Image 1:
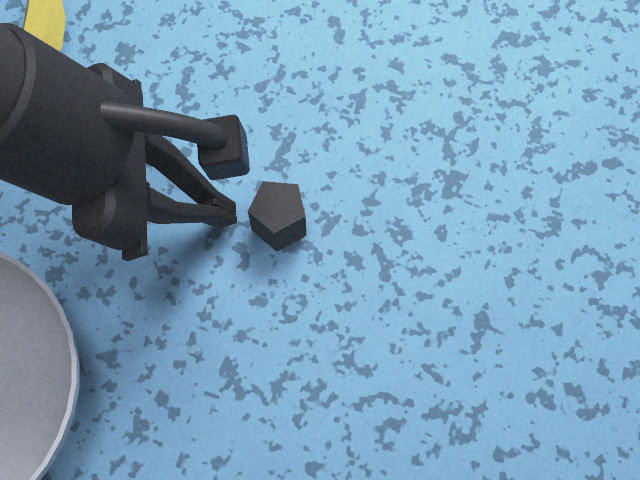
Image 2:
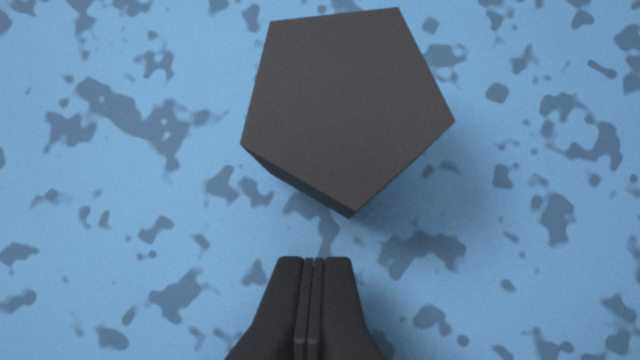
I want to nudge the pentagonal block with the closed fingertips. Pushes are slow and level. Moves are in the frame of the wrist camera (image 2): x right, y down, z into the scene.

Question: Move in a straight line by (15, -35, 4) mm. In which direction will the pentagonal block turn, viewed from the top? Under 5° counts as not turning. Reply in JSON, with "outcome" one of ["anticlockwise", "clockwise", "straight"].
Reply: {"outcome": "anticlockwise"}
